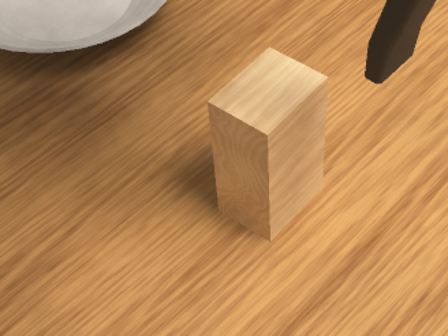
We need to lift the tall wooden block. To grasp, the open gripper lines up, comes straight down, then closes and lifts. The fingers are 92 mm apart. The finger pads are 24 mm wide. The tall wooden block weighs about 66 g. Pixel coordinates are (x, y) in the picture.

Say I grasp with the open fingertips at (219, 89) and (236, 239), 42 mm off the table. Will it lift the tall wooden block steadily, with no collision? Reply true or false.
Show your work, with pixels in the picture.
Way in: clear.
The fingers overlap it by 35 mm from their tips.
They meet a corner or a slope.
That's too steep for friction to hold.
Answer: false
